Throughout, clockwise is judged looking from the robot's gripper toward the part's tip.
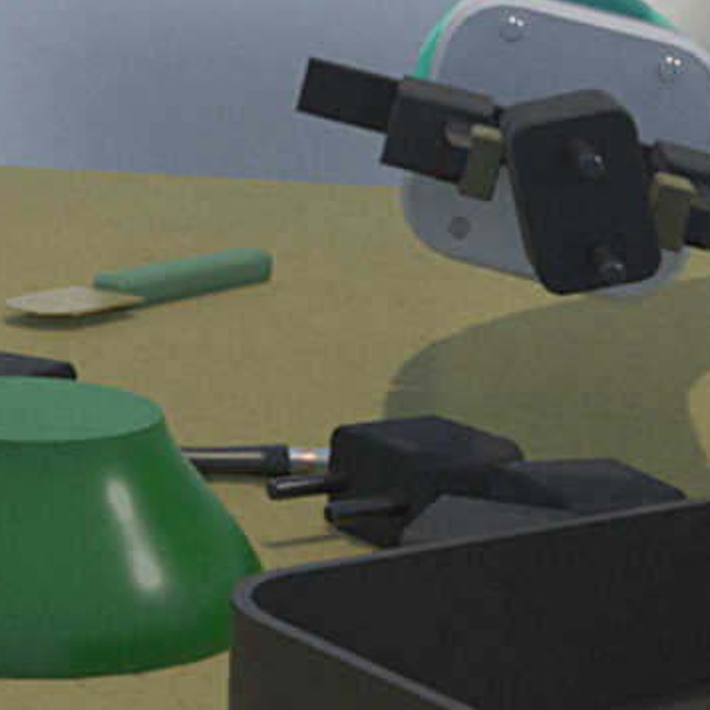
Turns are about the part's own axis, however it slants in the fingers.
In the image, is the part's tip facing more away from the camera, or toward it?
Toward

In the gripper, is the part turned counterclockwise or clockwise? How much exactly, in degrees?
Clockwise, 26°
